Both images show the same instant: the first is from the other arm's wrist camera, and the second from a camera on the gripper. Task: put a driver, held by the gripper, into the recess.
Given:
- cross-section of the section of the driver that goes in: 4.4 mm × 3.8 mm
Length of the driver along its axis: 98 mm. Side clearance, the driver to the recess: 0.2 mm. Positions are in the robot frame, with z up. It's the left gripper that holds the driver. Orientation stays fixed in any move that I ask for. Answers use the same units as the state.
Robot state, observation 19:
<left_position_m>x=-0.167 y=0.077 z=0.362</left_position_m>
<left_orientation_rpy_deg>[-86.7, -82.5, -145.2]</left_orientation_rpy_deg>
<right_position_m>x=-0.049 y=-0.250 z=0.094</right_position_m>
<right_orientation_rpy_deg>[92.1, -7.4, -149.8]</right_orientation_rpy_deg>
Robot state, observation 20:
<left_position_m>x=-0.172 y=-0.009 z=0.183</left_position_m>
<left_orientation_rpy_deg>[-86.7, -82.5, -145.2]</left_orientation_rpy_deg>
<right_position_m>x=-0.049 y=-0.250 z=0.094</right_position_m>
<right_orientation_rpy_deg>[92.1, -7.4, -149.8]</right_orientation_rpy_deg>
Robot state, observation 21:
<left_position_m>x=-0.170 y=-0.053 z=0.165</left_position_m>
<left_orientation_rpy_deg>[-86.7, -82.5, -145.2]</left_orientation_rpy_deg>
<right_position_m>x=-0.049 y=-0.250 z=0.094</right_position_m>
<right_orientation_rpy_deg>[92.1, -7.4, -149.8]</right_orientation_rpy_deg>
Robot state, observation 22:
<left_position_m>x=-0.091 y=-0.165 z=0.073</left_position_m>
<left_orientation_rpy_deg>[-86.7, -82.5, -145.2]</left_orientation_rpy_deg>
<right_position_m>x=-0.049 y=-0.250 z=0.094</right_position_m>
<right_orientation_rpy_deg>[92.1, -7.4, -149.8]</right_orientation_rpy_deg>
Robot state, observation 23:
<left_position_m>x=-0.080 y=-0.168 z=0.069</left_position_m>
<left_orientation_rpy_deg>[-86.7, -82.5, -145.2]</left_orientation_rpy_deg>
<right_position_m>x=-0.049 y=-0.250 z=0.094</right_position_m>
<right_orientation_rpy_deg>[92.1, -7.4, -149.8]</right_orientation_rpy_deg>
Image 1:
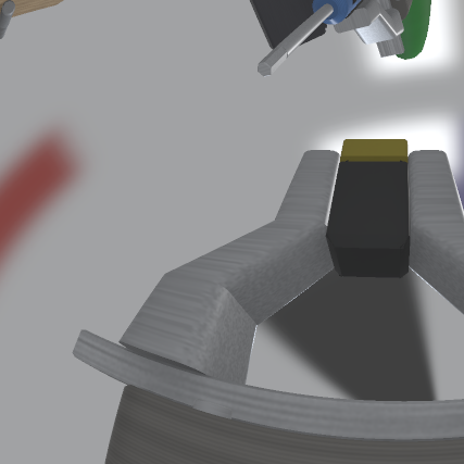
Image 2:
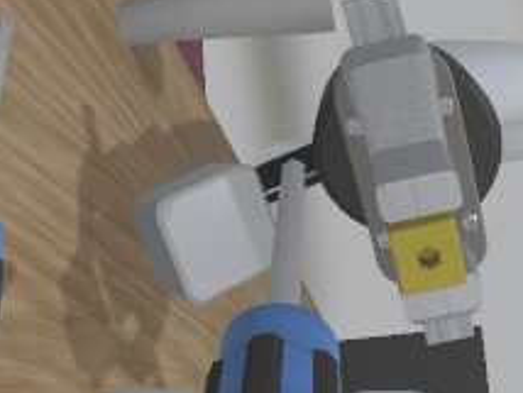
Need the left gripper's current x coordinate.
-0.080 m
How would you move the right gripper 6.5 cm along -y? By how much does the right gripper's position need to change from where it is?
x=0.000 y=-0.065 z=0.000
